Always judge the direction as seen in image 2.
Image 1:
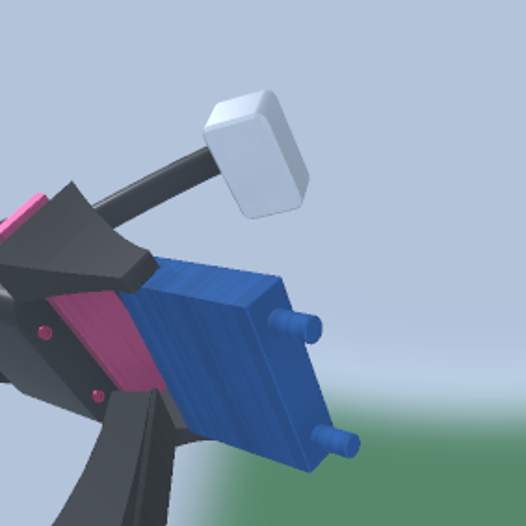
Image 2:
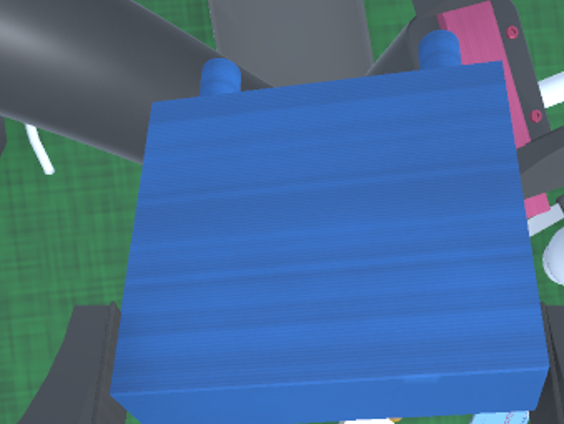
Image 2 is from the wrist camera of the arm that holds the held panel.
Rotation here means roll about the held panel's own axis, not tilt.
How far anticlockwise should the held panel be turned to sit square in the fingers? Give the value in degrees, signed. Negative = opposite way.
-9

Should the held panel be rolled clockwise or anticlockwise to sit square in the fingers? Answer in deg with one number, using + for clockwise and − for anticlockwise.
9
